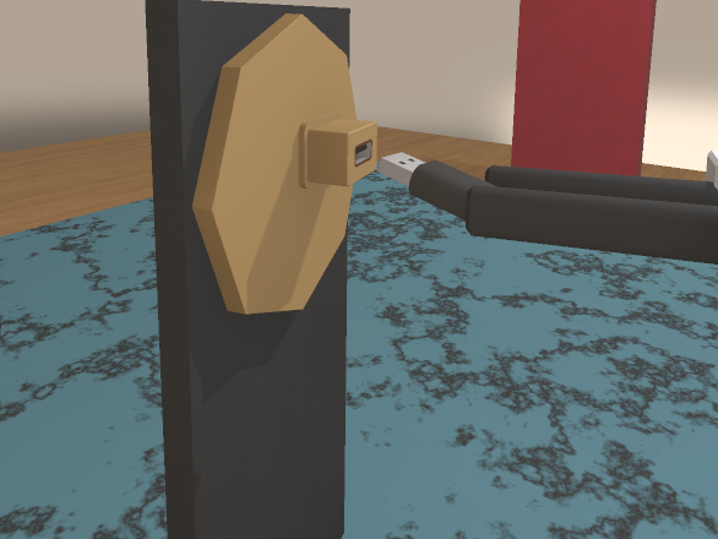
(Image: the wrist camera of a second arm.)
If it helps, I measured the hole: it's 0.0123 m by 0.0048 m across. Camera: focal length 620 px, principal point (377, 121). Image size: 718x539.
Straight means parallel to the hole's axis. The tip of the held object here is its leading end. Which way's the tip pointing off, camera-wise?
Away from the camera.
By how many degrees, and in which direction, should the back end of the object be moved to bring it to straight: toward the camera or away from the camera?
10°, away from the camera
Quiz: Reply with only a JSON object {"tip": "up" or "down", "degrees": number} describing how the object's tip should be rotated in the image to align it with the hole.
{"tip": "down", "degrees": 16}
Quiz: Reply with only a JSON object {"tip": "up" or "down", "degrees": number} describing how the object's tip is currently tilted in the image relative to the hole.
{"tip": "up", "degrees": 16}
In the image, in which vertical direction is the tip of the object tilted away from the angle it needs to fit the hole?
Up
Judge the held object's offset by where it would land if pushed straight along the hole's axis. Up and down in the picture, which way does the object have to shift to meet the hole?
Up
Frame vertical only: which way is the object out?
Toward the bottom
